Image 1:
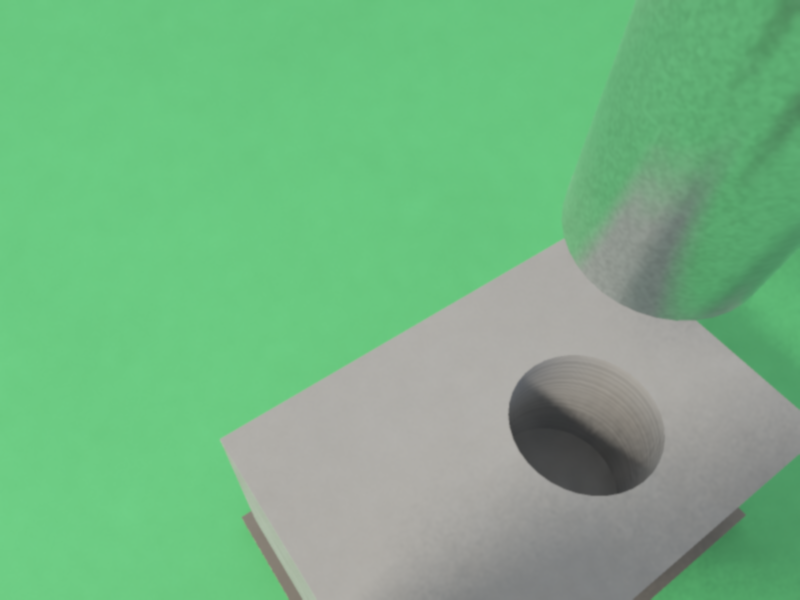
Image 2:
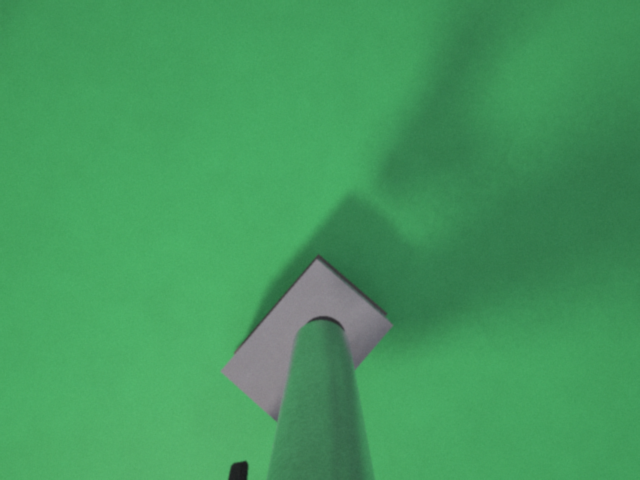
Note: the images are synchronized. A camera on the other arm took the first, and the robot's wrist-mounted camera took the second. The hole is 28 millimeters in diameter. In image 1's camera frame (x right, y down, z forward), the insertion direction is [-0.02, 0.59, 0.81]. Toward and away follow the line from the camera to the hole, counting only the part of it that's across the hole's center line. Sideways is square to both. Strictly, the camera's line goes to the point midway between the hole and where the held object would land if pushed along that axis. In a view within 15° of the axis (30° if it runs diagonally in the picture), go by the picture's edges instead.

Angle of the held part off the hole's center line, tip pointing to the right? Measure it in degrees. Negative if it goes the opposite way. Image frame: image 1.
-4

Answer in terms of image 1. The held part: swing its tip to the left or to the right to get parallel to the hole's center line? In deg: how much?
right, 4°
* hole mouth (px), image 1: (585, 421)
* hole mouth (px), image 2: (323, 339)
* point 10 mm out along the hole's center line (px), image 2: (323, 343)
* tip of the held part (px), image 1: (666, 226)
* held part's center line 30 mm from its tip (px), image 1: (773, 55)

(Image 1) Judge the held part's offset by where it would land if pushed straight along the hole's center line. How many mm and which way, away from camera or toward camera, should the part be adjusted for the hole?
5.8 mm toward the camera.

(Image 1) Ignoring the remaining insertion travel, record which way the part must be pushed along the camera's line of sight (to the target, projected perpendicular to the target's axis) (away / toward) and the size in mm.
Toward, 5.8 mm
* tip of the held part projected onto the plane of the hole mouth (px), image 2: (322, 328)

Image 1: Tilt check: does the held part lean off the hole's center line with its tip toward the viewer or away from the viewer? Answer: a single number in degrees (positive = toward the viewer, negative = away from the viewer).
-9

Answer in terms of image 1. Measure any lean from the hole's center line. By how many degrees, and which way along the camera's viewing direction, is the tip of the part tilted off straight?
9° away from the camera
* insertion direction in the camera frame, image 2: [0.03, 0.04, 1.00]
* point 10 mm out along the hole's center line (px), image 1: (599, 394)
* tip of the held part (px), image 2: (321, 348)
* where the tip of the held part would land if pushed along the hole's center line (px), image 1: (587, 391)

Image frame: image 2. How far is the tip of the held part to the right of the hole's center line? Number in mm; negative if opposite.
-0.3
